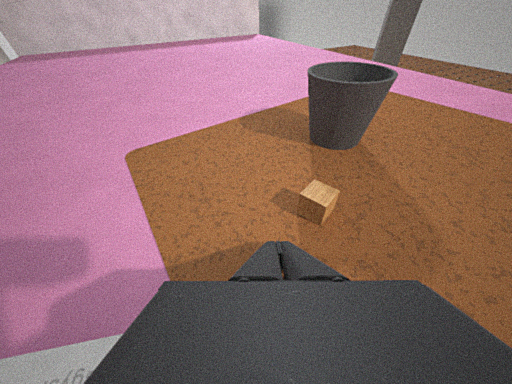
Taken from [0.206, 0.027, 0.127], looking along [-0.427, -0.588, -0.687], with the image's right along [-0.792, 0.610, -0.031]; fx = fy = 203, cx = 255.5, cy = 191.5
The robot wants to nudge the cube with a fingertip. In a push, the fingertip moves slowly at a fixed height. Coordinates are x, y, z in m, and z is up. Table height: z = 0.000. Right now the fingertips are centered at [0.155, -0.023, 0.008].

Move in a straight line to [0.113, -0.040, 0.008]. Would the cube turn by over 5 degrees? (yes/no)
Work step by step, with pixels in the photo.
The push goes from [277, 249] to [302, 204].
In the photo, it goes mostly up.
The center of mass is at [317, 202].
The push's line passes left of the center of mass.
Pushing up, left of the center of mass, turns it clockwise.
Answer: yes
